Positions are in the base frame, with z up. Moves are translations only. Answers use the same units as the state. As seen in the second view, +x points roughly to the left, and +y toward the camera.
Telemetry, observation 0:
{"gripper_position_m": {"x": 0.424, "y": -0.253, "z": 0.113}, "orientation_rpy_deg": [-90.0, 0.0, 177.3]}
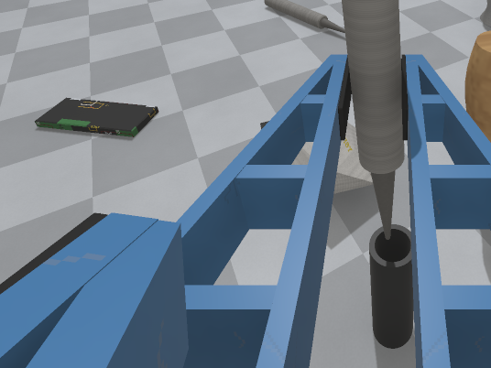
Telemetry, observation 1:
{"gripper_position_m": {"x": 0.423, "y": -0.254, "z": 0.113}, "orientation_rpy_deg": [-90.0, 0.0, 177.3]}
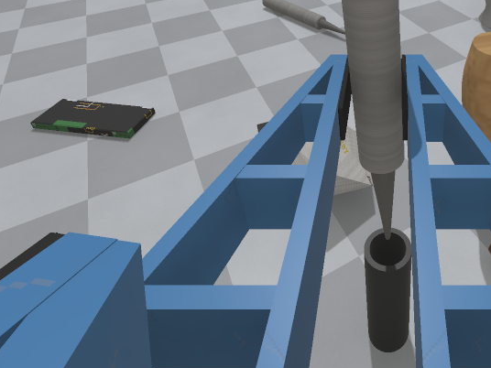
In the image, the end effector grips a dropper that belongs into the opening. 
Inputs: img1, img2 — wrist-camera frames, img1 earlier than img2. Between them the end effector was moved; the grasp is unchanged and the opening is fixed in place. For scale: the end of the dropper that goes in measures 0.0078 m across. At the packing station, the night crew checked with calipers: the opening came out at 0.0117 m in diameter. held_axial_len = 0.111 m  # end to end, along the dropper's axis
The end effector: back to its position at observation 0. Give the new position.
{"x": 0.424, "y": -0.253, "z": 0.113}
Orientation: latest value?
[-90.0, 0.0, 177.3]
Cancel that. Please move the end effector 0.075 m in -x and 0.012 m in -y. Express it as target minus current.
{"x": -0.075, "y": -0.012, "z": 0.000}
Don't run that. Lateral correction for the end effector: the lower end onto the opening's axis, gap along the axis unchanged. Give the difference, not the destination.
{"x": 0.000, "y": 0.001, "z": 0.000}
